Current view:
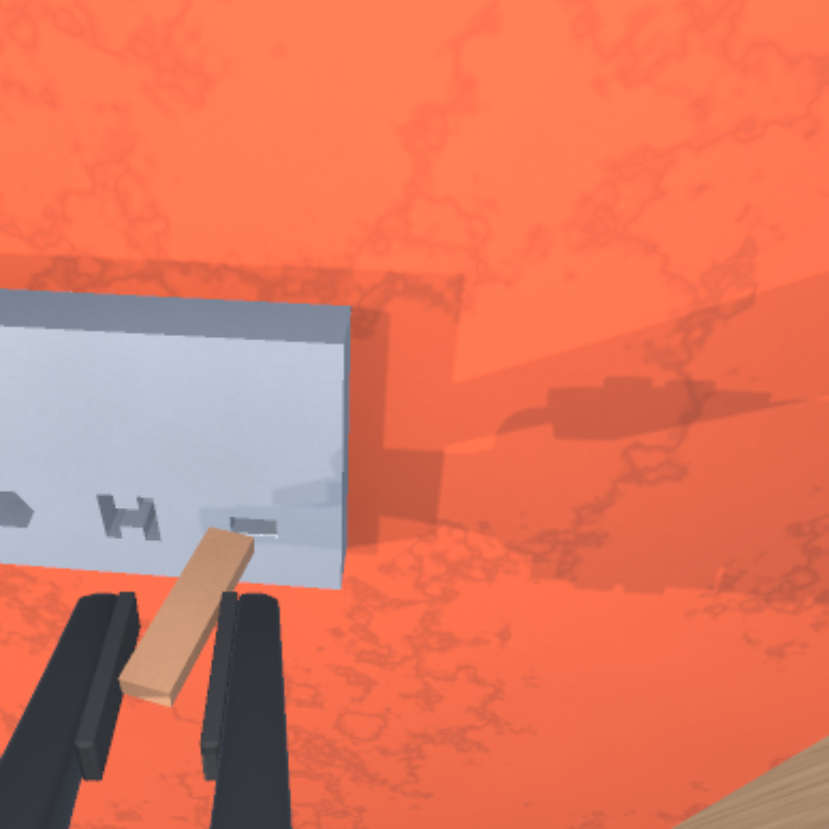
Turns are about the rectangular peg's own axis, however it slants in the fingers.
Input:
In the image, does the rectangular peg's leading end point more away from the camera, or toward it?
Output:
Away
